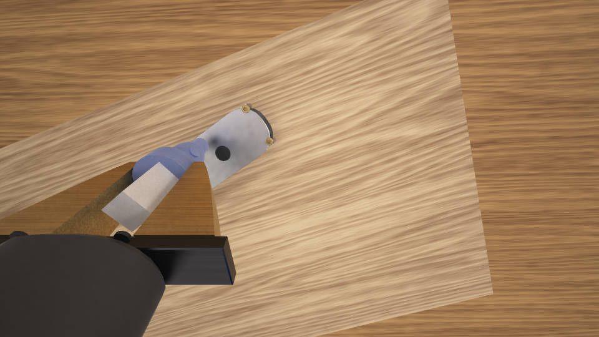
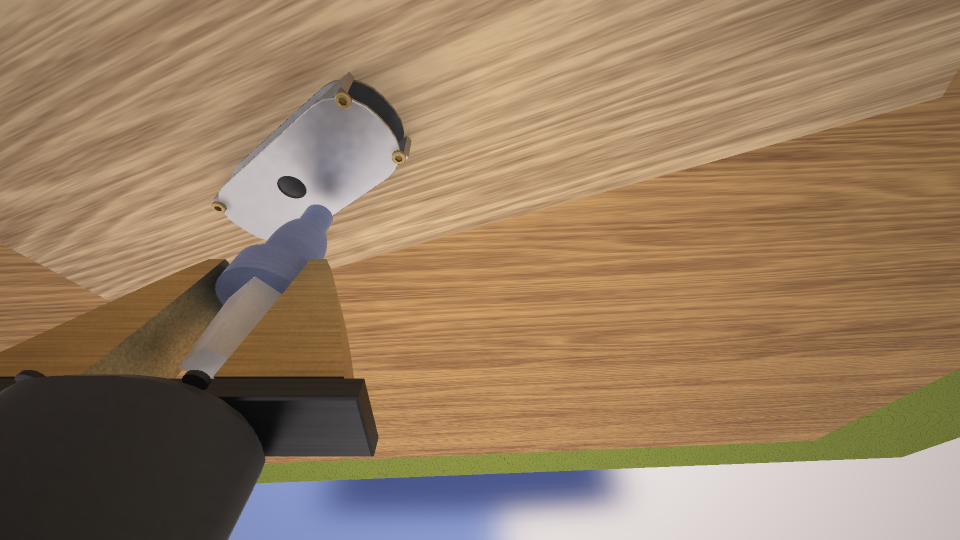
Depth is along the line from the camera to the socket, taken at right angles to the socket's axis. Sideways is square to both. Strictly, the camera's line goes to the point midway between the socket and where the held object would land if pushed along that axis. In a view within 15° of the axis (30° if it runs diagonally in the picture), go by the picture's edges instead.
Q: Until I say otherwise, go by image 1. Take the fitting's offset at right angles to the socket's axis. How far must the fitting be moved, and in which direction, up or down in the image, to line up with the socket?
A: 13.4 mm down
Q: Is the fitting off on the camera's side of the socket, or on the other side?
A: the other side
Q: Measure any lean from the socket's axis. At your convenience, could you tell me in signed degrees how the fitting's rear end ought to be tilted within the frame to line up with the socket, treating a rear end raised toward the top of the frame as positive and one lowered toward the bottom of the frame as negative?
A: +9°
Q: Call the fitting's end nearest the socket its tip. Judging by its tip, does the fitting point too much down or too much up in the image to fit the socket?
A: up
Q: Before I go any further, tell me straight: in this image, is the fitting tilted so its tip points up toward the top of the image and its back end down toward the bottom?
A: Yes
